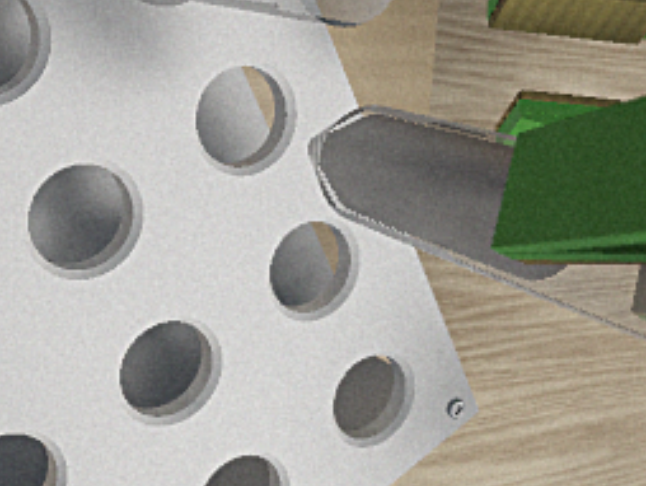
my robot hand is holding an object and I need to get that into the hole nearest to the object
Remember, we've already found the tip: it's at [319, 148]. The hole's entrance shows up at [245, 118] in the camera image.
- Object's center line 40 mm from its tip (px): [463, 194]
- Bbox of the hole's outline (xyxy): [199, 66, 290, 168]
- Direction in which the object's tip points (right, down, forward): [-0.52, -0.21, 0.83]
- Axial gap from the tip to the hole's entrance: 28 mm
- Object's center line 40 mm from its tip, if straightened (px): [476, 201]
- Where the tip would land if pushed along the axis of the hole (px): [236, 120]
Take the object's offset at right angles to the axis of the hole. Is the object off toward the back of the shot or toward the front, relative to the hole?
Toward the front
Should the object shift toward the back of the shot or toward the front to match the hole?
Toward the back
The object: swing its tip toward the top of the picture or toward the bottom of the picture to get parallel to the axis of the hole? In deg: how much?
0°
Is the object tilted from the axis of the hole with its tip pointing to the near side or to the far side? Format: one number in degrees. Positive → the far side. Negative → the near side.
+4
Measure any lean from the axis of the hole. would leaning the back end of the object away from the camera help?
yes
